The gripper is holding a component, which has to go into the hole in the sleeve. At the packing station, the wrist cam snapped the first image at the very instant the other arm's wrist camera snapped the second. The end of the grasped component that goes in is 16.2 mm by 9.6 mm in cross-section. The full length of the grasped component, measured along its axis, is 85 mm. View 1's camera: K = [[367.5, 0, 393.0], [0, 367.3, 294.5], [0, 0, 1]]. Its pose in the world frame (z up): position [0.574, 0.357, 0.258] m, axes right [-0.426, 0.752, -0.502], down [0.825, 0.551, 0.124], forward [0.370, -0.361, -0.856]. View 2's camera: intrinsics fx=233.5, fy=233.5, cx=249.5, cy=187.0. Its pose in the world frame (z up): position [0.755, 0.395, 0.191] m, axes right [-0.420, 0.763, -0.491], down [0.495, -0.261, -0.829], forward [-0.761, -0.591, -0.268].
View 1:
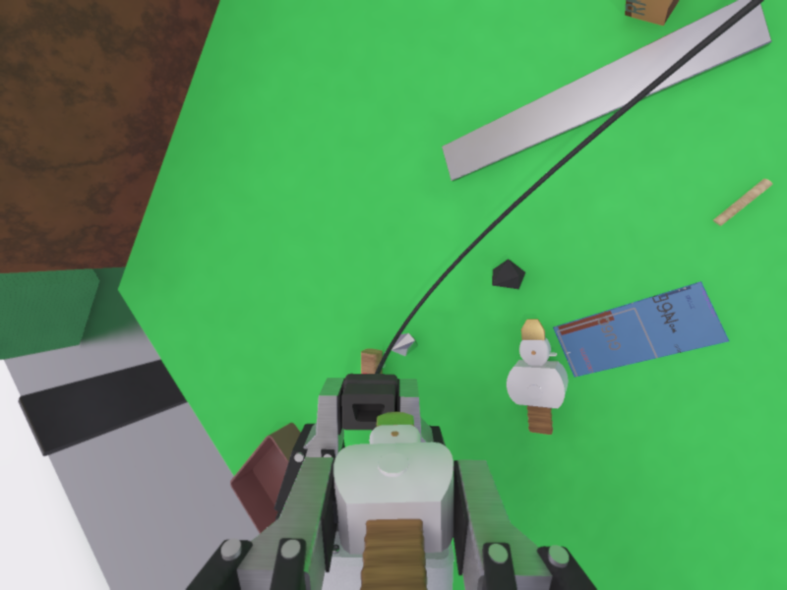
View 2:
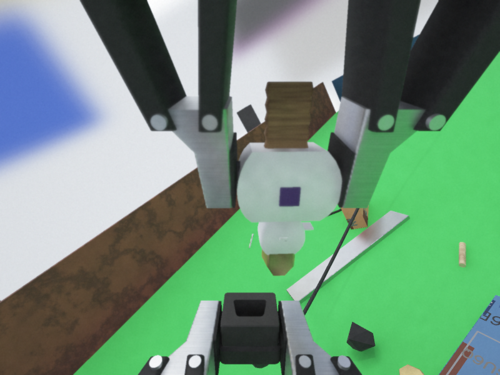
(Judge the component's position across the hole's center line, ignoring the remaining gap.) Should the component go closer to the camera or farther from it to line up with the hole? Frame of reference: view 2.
Closer

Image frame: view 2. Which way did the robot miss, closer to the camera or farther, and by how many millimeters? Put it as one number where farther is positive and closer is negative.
+7.7 mm

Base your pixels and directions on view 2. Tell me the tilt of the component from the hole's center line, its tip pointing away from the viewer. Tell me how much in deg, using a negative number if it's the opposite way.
1.5

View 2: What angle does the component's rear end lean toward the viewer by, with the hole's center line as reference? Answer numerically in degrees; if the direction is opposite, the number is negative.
1.5

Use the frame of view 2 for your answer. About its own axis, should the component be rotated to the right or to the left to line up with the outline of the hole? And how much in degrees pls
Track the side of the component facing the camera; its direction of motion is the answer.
left, 2.9 degrees
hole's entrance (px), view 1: [368, 412]
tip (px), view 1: [395, 416]
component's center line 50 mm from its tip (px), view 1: [394, 497]
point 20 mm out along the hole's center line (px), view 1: [364, 434]
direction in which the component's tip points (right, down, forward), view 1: [0.01, -0.21, 0.98]
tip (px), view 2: [278, 272]
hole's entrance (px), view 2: [250, 307]
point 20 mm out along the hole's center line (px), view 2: [250, 274]
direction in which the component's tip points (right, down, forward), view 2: [0.00, 0.93, 0.37]
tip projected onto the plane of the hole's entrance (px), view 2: [277, 297]
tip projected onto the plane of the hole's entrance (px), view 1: [396, 401]

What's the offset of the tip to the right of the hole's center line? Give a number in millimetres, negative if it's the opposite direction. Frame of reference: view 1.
13.4
